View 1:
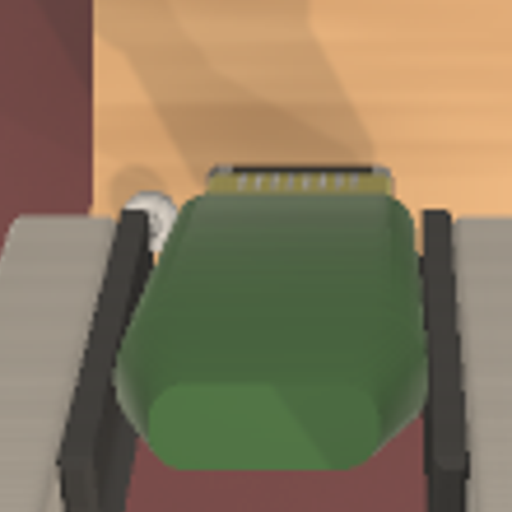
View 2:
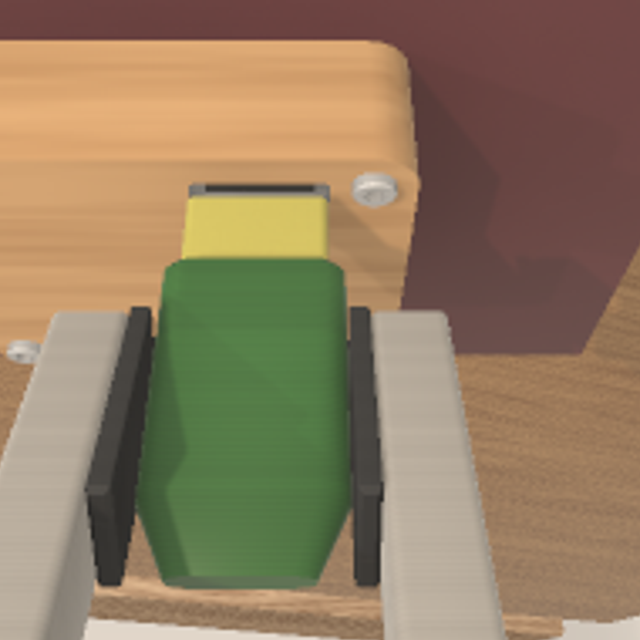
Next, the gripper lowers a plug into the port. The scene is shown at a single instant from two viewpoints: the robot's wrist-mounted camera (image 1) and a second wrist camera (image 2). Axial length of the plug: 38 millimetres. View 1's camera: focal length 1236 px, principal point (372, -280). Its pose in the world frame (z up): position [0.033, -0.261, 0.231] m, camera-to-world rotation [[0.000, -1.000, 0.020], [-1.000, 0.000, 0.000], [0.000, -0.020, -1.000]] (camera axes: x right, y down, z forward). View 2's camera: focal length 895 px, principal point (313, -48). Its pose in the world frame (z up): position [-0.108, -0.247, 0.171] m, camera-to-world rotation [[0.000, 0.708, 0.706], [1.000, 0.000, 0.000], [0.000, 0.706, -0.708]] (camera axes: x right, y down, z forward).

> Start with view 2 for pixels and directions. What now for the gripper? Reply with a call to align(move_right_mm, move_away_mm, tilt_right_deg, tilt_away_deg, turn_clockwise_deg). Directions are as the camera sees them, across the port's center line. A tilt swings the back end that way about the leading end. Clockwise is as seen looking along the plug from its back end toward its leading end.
align(0.1, 0.0, 0, 0, 0)
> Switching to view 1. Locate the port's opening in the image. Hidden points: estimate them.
(299, 193)
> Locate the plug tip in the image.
(299, 199)
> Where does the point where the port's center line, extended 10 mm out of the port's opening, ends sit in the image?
(292, 235)
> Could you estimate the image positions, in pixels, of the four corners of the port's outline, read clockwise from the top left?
(206, 164), (392, 164), (392, 222), (206, 222)
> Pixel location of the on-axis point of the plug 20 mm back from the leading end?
(284, 295)
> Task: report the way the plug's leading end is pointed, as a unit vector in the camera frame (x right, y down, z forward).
[0.00, 0.02, 1.00]
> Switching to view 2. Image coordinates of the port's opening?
(259, 194)
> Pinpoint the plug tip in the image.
(258, 205)
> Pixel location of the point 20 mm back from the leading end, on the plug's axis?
(249, 376)
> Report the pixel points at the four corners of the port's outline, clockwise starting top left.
(186, 183), (330, 183), (330, 205), (190, 205)
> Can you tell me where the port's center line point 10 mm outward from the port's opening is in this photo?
(256, 272)
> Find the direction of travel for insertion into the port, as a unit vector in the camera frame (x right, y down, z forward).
[0.00, -0.71, 0.71]
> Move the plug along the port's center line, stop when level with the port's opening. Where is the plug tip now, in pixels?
(258, 194)
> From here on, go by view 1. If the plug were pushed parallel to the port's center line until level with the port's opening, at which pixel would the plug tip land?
(300, 193)
